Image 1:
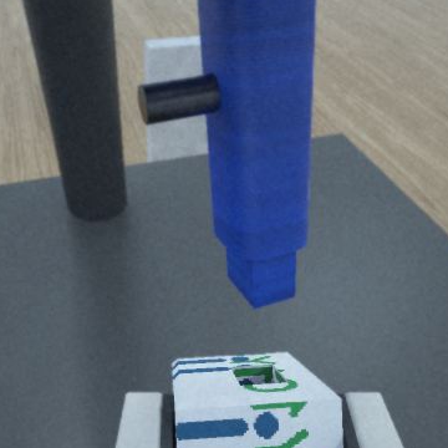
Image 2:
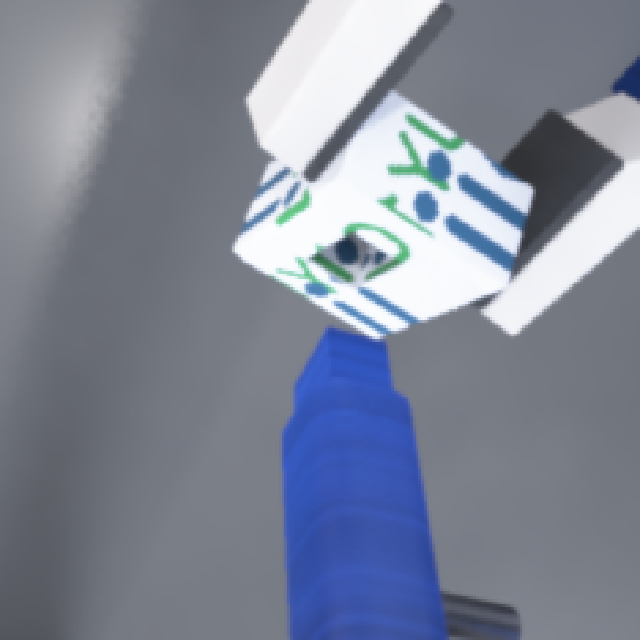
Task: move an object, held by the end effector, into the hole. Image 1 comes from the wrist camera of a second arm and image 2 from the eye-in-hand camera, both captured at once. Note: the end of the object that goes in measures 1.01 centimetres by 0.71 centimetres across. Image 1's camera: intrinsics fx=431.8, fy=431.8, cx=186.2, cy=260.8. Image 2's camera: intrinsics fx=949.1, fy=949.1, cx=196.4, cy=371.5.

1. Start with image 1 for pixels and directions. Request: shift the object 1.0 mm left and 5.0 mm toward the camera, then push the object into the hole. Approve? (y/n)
No. That move goes the wrong way. Tilt the object's back end 29 degrees away from the camera, pivoting on its tip. Twist it 13 degrees clockwise, as seen from its back end. Move the object 1.0 mm left and 5.0 mm away from the camera. Then guide it straight in.

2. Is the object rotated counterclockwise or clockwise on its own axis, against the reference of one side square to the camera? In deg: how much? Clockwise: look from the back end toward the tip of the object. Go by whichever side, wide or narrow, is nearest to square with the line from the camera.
26 degrees counterclockwise
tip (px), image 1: [259, 287]
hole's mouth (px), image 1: [257, 374]
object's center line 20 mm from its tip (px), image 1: [257, 170]
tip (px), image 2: [338, 362]
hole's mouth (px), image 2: [353, 262]
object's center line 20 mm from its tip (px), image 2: [352, 501]
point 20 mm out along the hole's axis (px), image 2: [304, 401]
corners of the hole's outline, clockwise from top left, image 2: [304, 259], [352, 231], [405, 264], [354, 290]
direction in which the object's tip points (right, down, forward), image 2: [0.04, -0.70, 0.71]
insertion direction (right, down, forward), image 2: [0.35, -0.87, 0.36]
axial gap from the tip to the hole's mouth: 15.9 mm
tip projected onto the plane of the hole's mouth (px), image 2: [377, 249]
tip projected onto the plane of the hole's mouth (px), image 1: [263, 383]
